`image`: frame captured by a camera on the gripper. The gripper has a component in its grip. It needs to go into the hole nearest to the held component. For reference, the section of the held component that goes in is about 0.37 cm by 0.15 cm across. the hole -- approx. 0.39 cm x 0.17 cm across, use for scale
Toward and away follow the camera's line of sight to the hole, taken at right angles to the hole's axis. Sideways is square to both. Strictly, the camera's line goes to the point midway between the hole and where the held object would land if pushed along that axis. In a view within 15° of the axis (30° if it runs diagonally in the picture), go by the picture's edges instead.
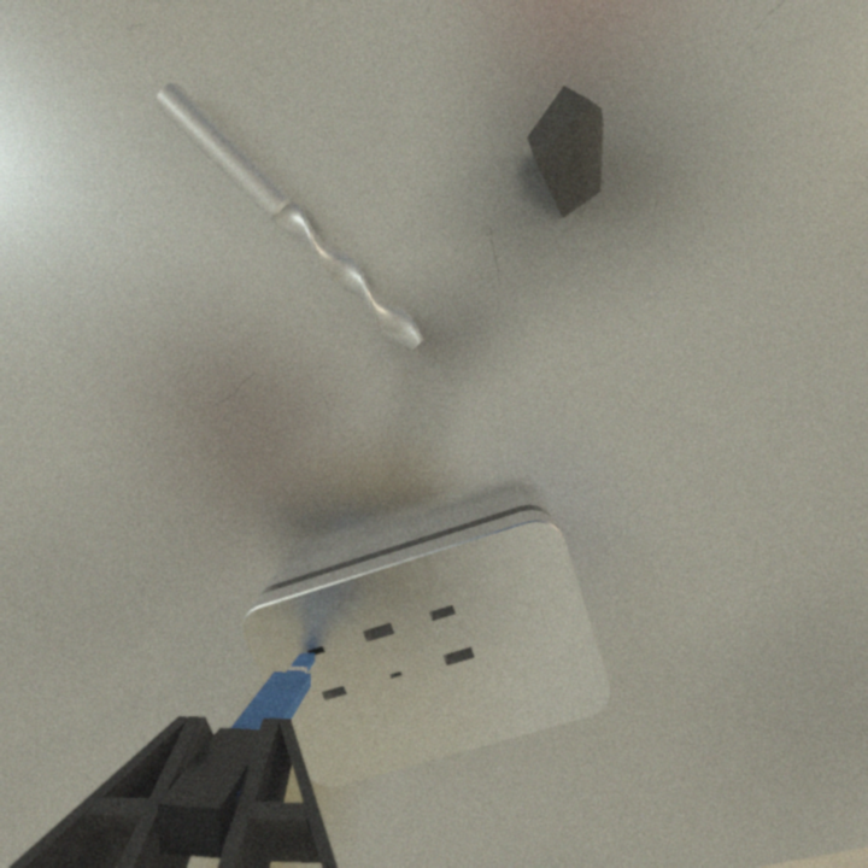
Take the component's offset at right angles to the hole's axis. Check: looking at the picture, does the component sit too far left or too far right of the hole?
Too far left

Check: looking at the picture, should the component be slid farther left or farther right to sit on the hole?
Farther right

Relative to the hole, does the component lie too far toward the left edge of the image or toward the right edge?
It lies too far toward the left edge.

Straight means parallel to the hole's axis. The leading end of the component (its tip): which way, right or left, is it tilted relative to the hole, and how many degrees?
Right, 6°

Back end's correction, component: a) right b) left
a

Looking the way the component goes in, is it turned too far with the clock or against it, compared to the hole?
With it

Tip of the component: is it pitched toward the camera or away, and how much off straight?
Away, 7°

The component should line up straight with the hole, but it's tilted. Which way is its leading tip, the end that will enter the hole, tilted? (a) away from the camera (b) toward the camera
a

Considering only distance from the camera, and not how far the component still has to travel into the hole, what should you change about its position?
Move it closer to the camera

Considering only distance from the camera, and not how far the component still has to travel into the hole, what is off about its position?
It is too far from the camera

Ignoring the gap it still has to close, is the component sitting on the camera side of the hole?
No
